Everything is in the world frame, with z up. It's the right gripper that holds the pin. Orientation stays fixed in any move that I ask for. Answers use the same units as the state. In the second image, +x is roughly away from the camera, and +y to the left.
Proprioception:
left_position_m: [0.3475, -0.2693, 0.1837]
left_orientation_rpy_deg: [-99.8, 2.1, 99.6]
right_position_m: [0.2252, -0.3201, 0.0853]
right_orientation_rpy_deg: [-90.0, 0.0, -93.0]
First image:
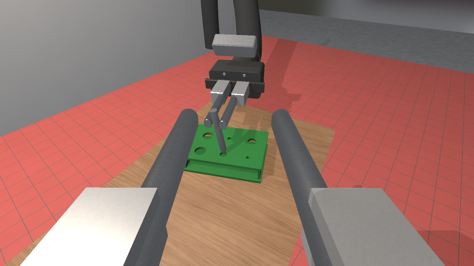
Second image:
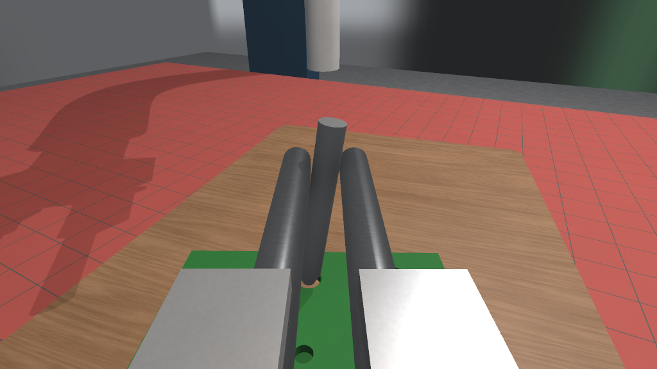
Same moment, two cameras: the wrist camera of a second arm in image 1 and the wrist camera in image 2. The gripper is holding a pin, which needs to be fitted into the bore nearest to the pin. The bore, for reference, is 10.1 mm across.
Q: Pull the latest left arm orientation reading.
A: [-99.8, 2.1, 99.6]
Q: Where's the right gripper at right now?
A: [0.2252, -0.3201, 0.0853]
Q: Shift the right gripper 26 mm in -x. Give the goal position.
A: [0.1992, -0.3201, 0.0853]
